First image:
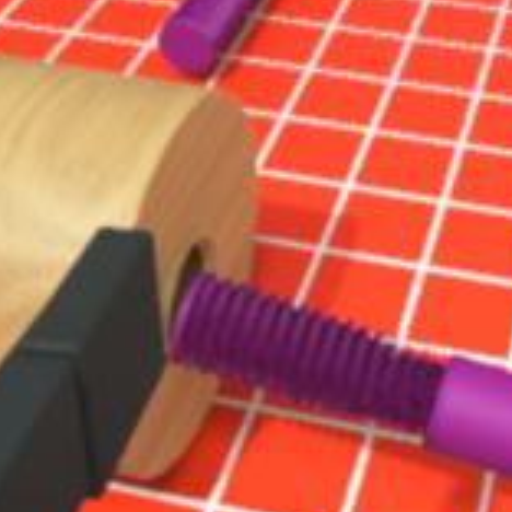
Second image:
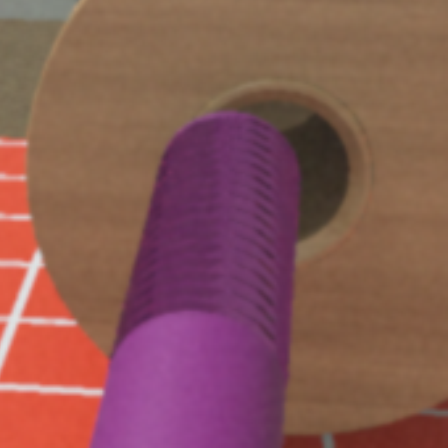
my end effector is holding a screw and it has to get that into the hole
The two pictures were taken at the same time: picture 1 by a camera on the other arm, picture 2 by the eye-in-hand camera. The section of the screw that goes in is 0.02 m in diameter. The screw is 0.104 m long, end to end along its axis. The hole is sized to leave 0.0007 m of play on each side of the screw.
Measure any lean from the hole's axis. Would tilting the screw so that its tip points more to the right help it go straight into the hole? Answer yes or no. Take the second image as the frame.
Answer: no
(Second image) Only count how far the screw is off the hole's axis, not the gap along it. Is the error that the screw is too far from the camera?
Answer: No
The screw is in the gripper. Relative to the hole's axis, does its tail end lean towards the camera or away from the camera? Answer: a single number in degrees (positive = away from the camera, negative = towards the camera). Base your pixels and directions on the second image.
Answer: 8
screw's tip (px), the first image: (188, 316)
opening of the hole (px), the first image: (193, 297)
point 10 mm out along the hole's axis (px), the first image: (240, 306)
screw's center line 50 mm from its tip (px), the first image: (429, 397)
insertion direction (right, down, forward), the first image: [-0.97, -0.16, 0.17]
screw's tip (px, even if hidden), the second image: (228, 175)
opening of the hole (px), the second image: (272, 180)
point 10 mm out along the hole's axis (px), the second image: (272, 203)
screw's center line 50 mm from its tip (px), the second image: (197, 376)
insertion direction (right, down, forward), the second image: [0.12, -0.46, 0.88]
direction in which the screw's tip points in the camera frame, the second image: [0.15, -0.58, 0.80]
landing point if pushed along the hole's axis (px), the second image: (228, 172)
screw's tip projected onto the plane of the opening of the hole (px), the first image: (181, 315)
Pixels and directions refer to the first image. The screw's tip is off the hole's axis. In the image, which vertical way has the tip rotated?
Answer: Up
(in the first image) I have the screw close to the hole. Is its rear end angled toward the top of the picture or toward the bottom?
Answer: Bottom
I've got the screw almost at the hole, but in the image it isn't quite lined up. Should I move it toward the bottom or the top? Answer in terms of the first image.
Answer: top
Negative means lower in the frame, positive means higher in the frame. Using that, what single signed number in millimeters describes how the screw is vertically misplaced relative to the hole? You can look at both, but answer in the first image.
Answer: -3.9 mm
